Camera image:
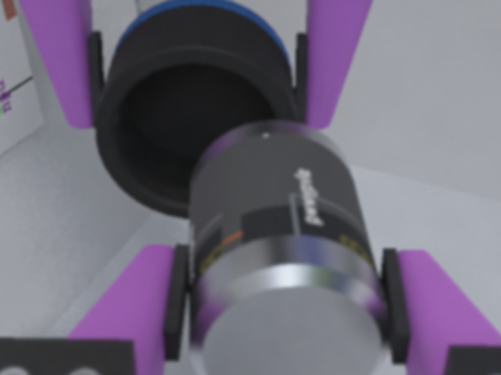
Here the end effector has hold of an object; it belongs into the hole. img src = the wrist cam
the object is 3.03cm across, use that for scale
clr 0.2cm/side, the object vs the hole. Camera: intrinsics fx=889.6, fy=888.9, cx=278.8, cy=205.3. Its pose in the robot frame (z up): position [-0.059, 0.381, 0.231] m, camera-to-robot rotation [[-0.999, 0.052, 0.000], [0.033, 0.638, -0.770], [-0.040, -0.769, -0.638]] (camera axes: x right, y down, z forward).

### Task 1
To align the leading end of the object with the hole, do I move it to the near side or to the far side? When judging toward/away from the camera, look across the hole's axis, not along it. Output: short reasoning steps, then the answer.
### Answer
Leading end at (271, 185), hole at (196, 139)
Gap along the axis ≈ 21.1 mm
Pushed straight in, it lands at (269, 128)
Its miss has a component of 14.0 px to the near side
Scale that way ≈ 4.16 px/mm
Offset = 14.0 / 4.16 = 3.4 mm
Answer: far side
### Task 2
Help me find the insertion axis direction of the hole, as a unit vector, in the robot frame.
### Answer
[0.00, -1.00, -0.07]
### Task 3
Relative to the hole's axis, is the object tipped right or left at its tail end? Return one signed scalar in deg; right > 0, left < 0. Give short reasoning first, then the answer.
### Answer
Leading end at (271, 185)
30 mm back along its center line: (284, 290)
If it were straight, that would be at (275, 290)
The difference has a component of 8.5 px right
At about 6.26 px/mm, that's 8.5 / 6.26 = 1.4 mm
Its tail end leans asin(1.4 / 30) = 3° that way, so its leading end points left
Answer: 3
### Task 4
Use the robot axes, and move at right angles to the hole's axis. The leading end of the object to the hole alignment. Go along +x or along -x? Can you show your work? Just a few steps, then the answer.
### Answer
Move right ≈ -14.8 mm, along [-1.00, 0.01, -0.09]
Move to the far side ≈ 3.4 mm, along [0.09, 0.07, -0.99]
x: -14.8 × -1.0 + 3.4 × 0.09 = 15.1 mm
Answer: +x
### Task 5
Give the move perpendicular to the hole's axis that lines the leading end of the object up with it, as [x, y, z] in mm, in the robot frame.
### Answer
[15.1, 0.1, -2.0]
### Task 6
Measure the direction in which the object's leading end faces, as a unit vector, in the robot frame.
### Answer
[0.05, -1.00, -0.07]
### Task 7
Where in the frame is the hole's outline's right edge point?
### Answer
(279, 142)
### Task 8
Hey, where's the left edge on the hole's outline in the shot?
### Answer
(113, 137)
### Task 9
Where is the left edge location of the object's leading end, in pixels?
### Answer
(201, 185)
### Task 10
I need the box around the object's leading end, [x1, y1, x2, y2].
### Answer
[201, 124, 340, 240]
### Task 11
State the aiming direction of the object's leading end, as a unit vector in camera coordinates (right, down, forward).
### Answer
[-0.08, -0.58, 0.81]
